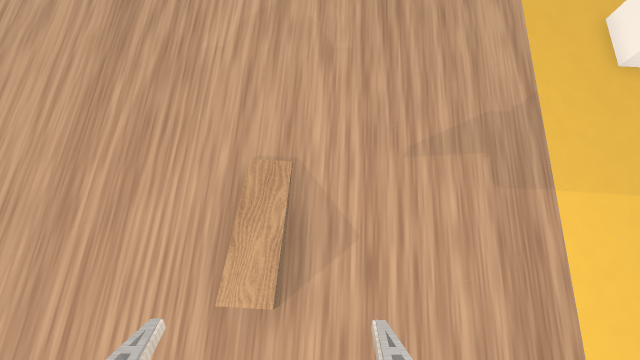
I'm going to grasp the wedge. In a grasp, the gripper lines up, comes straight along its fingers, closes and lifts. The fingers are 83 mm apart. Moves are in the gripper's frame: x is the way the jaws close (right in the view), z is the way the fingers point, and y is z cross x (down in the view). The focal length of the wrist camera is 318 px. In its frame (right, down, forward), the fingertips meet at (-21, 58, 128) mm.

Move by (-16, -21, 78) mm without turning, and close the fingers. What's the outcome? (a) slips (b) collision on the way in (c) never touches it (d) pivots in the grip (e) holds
c
